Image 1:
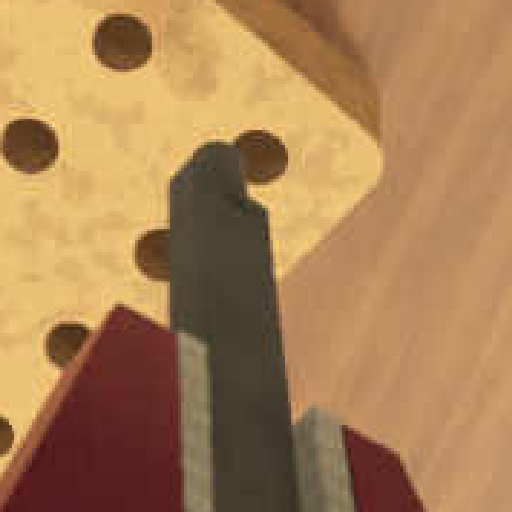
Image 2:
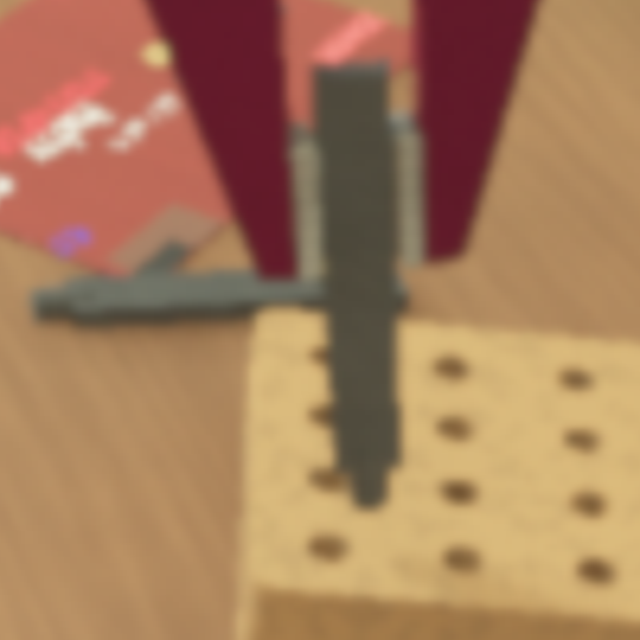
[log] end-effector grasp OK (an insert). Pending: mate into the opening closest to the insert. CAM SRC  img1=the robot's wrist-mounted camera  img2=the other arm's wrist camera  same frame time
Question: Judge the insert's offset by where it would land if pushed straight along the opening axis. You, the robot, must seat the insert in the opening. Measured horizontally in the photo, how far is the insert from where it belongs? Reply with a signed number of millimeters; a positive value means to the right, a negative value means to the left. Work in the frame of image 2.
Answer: +4 mm
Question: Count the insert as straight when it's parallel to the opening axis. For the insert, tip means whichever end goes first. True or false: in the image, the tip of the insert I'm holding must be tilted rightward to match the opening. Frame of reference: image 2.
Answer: False
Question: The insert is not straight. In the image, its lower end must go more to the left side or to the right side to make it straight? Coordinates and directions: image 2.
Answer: left
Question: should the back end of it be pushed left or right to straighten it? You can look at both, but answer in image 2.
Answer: right
